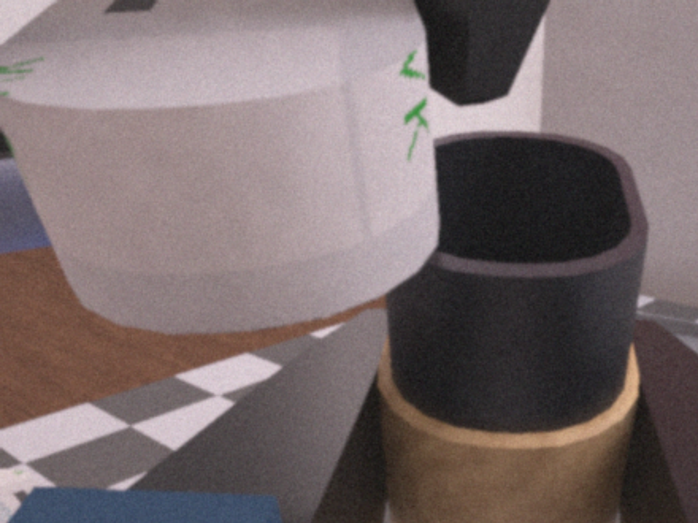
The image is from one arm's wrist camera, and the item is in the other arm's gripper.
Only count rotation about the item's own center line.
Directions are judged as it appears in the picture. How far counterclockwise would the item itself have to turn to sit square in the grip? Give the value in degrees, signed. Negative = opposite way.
16.7

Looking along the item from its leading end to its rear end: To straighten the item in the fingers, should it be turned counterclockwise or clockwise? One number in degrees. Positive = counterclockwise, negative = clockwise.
-16.7

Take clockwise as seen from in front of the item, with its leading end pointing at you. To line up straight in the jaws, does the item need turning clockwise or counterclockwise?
clockwise
